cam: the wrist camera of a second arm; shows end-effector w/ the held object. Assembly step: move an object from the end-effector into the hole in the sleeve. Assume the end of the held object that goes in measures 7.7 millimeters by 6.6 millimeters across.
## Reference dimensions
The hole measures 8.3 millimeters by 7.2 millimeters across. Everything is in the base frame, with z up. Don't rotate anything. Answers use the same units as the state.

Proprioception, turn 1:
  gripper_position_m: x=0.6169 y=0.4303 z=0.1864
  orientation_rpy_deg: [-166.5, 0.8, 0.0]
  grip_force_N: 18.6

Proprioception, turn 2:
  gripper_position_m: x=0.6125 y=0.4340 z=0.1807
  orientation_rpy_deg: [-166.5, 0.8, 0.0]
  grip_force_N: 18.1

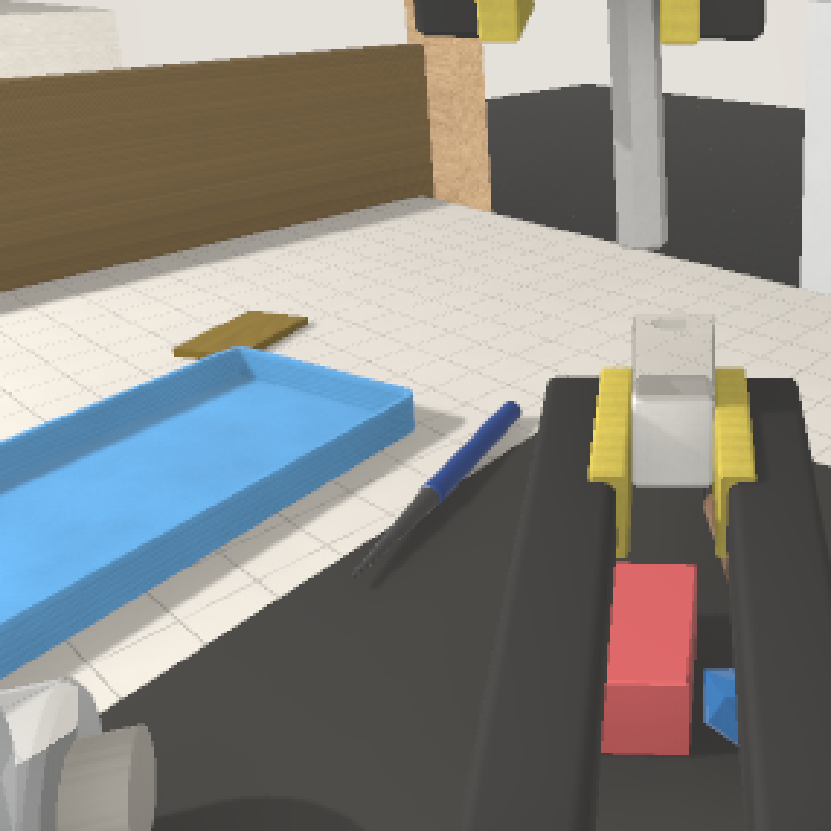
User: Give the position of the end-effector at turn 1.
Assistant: x=0.6169 y=0.4303 z=0.1864

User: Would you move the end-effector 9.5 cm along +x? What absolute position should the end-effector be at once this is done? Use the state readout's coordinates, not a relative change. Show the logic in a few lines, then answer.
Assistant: Now at x=0.6125 y=0.4340 z=0.1807
Move by x=0.0950 y=0.0000 z=0.0000
x: 0.6125 + 0.0950 = 0.7075
y: 0.4340 + 0.0000 = 0.4340
z: 0.1807 + 0.0000 = 0.1807
Answer: x=0.7075 y=0.4340 z=0.1807
